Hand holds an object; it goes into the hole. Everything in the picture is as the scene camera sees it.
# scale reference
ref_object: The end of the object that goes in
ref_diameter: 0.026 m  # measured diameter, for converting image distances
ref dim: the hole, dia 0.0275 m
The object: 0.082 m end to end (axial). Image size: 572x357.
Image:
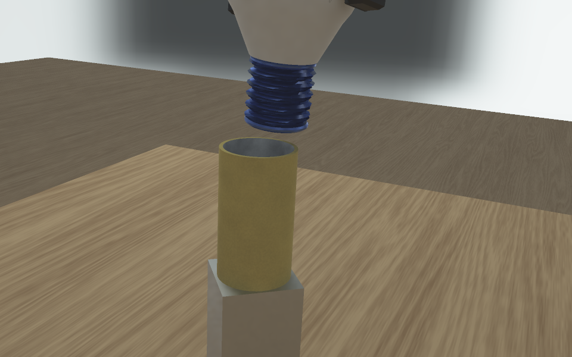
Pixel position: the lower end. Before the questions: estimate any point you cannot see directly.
(276, 123)

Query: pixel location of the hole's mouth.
(258, 147)

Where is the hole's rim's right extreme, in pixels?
(294, 148)

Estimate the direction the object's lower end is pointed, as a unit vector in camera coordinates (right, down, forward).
[-0.12, 0.92, 0.36]

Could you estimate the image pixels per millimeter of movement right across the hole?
2.6

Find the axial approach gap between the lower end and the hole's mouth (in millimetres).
8

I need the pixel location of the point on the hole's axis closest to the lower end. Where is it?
(259, 126)

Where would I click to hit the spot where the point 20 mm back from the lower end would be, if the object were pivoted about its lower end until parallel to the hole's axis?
(278, 72)

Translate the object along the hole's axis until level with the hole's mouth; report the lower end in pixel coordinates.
(275, 143)

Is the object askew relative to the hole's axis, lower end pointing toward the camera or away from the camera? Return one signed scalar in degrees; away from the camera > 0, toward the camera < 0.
3

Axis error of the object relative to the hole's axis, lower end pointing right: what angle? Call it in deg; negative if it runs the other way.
-4

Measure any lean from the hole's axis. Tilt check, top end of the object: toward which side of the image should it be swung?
Left

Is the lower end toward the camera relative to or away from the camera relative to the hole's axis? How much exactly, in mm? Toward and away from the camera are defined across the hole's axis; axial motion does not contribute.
6 mm away

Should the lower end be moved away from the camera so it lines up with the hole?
No

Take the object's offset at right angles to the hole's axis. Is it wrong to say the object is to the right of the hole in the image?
No

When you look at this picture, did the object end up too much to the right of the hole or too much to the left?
right
